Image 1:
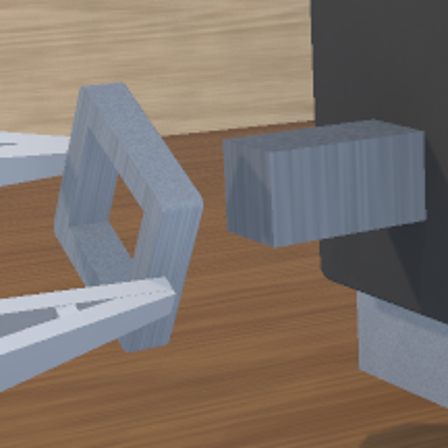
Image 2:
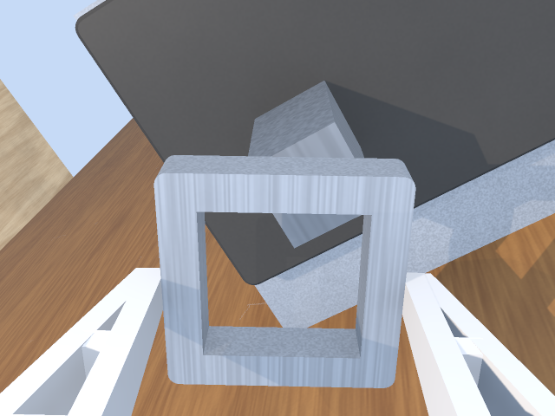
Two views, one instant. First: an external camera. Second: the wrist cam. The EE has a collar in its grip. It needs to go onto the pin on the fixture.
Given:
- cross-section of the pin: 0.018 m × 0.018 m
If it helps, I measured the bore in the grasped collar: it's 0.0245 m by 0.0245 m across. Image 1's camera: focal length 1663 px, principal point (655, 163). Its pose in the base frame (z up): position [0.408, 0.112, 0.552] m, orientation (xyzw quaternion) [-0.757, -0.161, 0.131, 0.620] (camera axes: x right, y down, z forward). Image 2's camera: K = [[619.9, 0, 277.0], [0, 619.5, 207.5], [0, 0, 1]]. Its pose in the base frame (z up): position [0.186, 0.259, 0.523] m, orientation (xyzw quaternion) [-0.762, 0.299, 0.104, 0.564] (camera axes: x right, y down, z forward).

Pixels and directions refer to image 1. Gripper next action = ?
Roll the collar 30° anticlockwise, as seen from its back end. Shift the collar 8 mm nearer to the camera. Then push it straight on.

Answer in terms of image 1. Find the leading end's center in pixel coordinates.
(145, 213)

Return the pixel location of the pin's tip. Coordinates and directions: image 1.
(247, 192)

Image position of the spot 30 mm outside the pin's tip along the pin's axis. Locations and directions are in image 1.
(94, 216)

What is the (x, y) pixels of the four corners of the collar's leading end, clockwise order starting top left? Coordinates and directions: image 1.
(122, 78), (206, 201), (168, 348), (91, 223)

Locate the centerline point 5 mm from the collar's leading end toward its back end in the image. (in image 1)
(119, 217)

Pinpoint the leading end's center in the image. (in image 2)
(283, 263)

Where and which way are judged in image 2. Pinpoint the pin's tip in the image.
(313, 188)

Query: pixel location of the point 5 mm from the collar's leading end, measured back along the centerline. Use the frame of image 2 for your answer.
(282, 278)

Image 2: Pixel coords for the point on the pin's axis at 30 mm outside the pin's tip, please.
(321, 269)

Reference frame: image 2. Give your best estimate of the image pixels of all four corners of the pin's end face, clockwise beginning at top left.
(245, 170), (334, 122), (380, 205), (294, 248)

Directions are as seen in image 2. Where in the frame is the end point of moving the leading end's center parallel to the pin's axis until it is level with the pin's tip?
(284, 218)

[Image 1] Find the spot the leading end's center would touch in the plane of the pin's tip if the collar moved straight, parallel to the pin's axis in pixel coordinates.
(229, 200)
